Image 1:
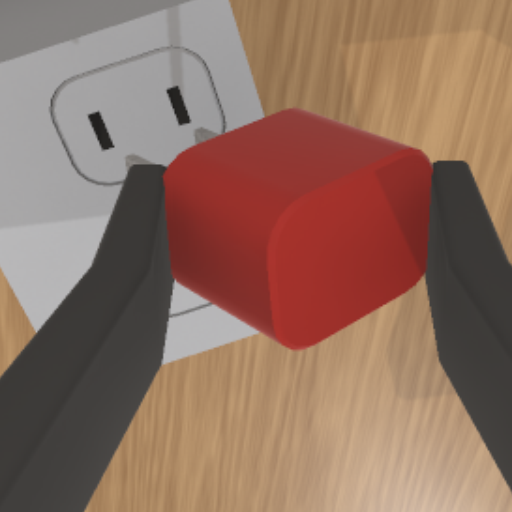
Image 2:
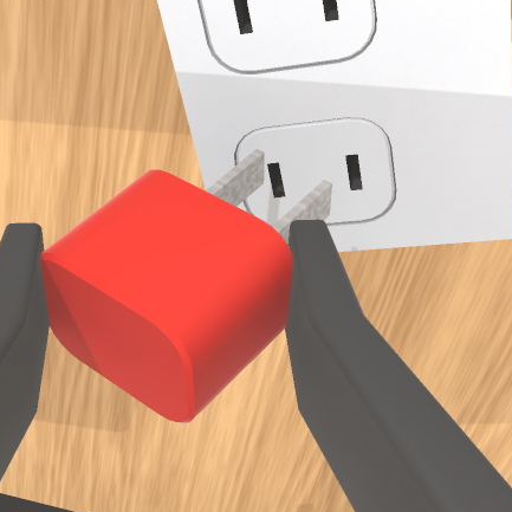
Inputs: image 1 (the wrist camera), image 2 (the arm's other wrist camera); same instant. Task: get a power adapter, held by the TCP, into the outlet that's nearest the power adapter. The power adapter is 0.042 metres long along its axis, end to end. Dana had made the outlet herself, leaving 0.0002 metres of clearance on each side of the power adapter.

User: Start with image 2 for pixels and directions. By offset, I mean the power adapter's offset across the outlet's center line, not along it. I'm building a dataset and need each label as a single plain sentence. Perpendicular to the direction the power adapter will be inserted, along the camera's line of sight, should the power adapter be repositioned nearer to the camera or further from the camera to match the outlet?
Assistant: It should be repositioned further from the camera.
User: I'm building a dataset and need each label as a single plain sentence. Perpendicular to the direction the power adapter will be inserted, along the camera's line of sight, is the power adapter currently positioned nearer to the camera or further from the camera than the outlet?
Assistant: It is positioned nearer to the camera.
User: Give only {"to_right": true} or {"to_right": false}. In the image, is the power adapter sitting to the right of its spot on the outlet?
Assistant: {"to_right": false}
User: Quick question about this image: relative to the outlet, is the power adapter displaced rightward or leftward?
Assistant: It's displaced leftward.
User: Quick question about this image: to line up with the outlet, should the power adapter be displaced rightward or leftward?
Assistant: It should be displaced rightward.
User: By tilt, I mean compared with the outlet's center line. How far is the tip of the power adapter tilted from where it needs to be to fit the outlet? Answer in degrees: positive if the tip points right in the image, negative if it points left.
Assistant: +30°
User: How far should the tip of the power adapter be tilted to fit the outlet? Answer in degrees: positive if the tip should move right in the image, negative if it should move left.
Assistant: -30°
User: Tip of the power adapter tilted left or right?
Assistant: Right
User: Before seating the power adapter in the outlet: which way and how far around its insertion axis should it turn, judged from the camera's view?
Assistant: counterclockwise 13°
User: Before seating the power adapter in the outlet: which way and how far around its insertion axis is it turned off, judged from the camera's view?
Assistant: clockwise 13°
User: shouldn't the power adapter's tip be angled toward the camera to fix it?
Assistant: no
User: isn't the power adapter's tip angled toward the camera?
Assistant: yes
